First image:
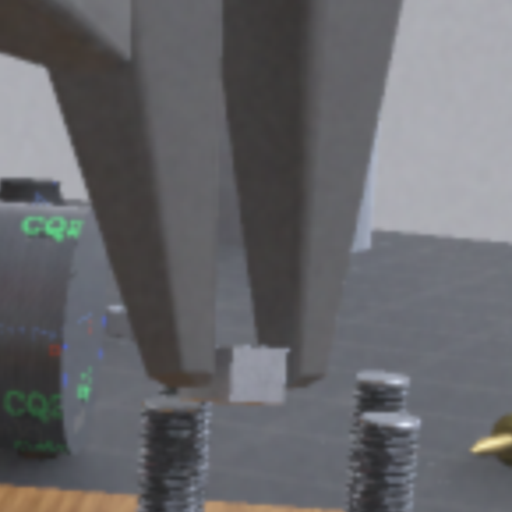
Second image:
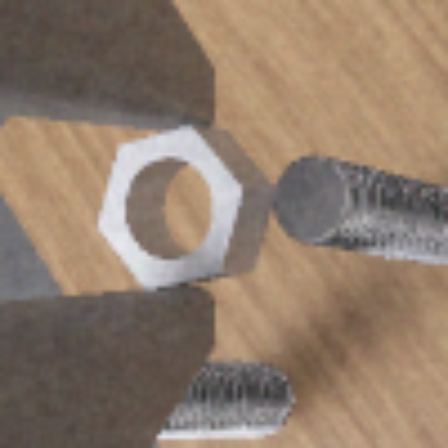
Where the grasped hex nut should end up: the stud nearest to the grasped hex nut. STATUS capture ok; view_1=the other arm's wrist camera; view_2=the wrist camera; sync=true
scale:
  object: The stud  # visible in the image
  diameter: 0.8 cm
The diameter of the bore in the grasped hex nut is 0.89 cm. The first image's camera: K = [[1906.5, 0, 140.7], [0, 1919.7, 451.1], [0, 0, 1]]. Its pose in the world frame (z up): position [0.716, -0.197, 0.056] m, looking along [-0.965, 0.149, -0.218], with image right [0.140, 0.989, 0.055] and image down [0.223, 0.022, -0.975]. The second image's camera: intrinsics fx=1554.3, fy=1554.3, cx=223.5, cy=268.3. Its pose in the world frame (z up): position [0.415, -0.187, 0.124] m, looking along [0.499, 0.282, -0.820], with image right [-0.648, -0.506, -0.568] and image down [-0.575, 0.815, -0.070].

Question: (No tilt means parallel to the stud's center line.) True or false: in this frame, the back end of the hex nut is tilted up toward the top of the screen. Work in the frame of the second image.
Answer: False

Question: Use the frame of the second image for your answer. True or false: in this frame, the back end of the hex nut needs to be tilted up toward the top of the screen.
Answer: True

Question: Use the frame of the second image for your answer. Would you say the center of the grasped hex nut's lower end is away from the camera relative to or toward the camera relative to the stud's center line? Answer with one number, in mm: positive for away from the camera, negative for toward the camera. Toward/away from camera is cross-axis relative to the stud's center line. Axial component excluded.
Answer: 9.3

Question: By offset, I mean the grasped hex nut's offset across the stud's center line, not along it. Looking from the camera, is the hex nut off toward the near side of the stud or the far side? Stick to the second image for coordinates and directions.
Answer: Far side

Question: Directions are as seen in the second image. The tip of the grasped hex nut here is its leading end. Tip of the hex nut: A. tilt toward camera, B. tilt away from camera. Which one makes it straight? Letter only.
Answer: A

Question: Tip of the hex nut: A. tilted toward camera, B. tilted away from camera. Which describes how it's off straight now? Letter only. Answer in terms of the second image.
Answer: B

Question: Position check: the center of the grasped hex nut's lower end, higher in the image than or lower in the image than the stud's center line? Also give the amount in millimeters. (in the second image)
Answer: 2.6 mm lower

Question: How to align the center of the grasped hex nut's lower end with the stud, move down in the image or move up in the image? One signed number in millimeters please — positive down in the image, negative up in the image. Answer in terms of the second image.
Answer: -2.6
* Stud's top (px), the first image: (172, 402)
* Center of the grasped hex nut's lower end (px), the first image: (231, 401)
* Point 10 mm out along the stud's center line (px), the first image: (176, 323)
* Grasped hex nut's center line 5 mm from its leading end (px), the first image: (234, 361)
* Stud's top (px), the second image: (308, 198)
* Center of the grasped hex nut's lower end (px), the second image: (206, 209)
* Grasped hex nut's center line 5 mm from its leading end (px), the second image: (179, 208)
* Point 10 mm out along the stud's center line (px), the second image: (244, 185)
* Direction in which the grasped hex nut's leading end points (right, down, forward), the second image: [0.48, -0.03, 0.88]
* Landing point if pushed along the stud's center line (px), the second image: (217, 210)
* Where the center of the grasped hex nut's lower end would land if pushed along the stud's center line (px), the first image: (231, 415)

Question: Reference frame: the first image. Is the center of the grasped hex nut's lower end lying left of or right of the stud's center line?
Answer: Right
